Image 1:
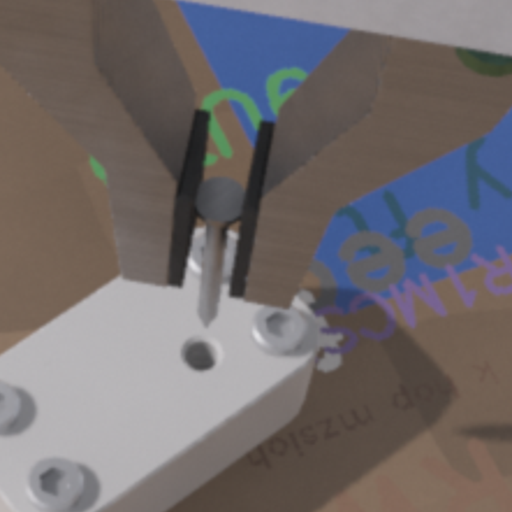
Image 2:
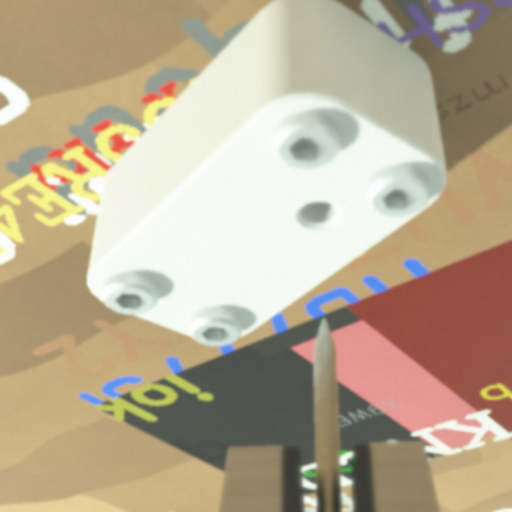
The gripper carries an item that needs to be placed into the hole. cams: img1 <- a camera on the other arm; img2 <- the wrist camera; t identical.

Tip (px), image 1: [206, 326]
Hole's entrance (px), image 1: [202, 353]
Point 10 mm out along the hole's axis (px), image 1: [207, 313]
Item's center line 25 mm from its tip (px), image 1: [219, 205]
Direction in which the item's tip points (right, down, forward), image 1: [0.00, 0.39, 0.92]
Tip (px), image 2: [324, 319]
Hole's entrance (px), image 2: [318, 216]
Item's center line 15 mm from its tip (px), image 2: [327, 456]
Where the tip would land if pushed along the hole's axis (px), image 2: [320, 230]
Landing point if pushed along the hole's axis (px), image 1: [199, 373]

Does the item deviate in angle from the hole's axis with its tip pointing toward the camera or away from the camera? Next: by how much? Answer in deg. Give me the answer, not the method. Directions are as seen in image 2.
Toward, 1 degree

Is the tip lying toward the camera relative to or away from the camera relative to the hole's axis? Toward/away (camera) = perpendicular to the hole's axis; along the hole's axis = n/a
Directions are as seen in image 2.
Away
